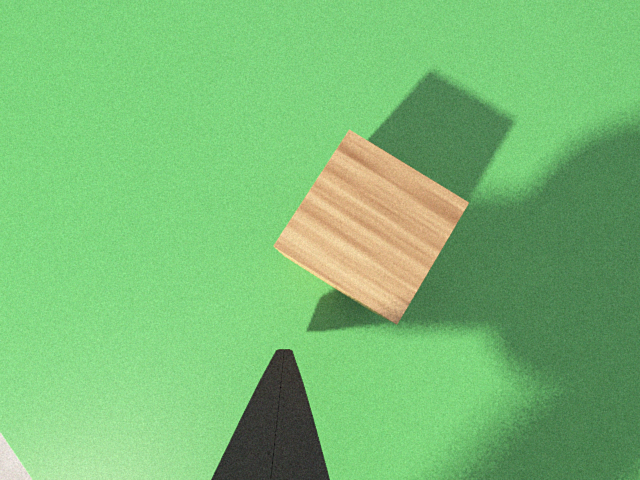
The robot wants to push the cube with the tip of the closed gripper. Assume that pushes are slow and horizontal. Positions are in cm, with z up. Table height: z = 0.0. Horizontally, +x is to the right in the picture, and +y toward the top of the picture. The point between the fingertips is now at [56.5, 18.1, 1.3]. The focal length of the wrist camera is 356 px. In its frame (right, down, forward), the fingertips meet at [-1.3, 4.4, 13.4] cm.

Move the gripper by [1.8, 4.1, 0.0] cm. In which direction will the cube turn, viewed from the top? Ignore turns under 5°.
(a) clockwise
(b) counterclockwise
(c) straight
a

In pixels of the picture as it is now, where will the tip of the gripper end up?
[331, 247]

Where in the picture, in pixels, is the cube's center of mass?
[362, 233]

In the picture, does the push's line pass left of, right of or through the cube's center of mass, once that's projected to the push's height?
Left of it
